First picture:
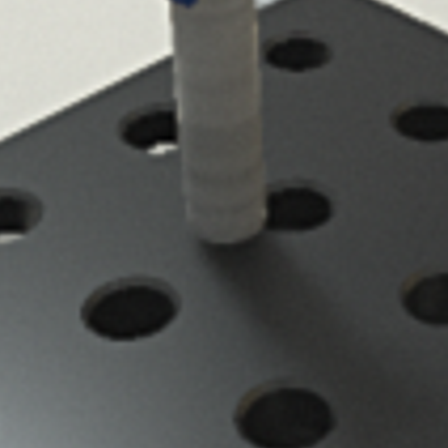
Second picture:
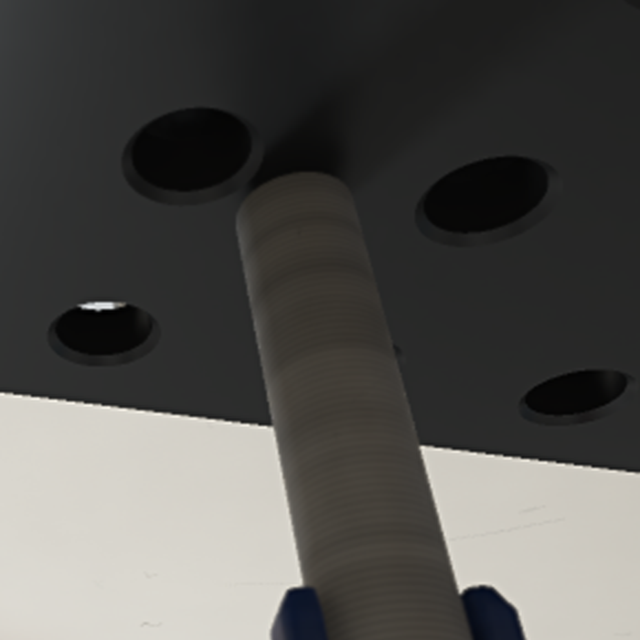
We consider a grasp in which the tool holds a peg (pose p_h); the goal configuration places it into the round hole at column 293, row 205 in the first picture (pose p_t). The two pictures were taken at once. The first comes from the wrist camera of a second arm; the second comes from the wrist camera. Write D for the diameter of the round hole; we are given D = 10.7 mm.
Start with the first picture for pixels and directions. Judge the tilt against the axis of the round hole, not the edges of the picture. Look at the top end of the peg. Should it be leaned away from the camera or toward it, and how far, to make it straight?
Away from the camera, 4 degrees
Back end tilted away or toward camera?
toward
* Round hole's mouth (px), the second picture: (191,159)
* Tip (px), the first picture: (226,222)
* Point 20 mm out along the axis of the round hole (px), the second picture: (206,342)
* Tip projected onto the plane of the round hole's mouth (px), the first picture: (227,233)
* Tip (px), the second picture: (291,205)
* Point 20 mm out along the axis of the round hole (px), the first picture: (286,83)
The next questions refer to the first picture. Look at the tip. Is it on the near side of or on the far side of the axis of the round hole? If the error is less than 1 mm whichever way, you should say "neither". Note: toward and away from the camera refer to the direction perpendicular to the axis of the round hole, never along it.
Near side
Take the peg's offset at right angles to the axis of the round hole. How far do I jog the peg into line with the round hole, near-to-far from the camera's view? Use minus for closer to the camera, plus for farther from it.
+4.9 mm
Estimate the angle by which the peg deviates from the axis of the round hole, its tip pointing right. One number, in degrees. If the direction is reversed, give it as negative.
-1
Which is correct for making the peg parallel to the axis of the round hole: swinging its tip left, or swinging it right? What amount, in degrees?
1° right
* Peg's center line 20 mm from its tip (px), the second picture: (331,381)
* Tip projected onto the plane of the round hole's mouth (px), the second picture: (289,191)
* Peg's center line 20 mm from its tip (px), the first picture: (219,105)
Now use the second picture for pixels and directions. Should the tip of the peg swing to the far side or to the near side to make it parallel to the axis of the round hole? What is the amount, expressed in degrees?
3° to the near side
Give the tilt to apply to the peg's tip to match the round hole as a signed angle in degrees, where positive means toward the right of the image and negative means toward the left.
+3°
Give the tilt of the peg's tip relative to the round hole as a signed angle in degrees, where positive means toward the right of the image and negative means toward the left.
-3°
